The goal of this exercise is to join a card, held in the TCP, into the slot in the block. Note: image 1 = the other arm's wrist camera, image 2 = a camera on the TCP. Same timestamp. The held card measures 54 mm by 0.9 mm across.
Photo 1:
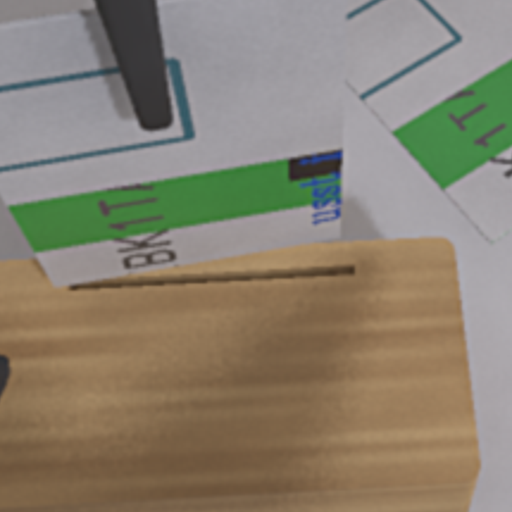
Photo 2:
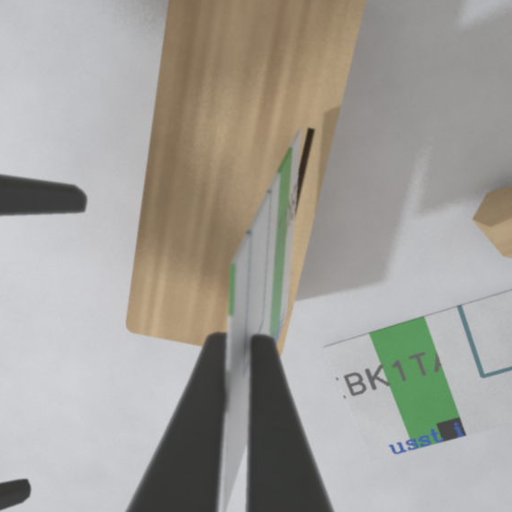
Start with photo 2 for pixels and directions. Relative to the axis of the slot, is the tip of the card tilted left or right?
Right
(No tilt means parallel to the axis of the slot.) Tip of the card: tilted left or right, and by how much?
Right by 7.0°
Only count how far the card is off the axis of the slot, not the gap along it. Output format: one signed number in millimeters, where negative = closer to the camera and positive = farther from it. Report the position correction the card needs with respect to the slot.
2
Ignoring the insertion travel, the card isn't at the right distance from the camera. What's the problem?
It's too close to the camera.
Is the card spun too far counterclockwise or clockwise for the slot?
Counterclockwise
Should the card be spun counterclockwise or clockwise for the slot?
Clockwise
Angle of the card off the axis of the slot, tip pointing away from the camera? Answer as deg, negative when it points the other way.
0.4
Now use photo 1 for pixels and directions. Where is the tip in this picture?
x=198, y=260
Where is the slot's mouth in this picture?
x=211, y=277
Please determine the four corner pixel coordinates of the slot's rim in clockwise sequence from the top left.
x=69, y=280, x=353, y=264, x=353, y=274, x=69, y=290
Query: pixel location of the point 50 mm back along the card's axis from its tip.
x=166, y=138
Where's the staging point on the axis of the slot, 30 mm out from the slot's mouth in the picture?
x=193, y=196
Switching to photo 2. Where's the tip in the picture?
x=292, y=223
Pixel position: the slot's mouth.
x=291, y=220
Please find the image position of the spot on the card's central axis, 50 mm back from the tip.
x=261, y=307
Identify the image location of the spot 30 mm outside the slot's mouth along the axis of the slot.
x=289, y=265
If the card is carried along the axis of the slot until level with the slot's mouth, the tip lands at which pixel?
x=293, y=214
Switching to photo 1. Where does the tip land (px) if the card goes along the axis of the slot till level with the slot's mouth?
x=202, y=277
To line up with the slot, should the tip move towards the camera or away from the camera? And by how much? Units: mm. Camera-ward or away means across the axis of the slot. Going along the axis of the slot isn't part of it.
Towards, 1 mm
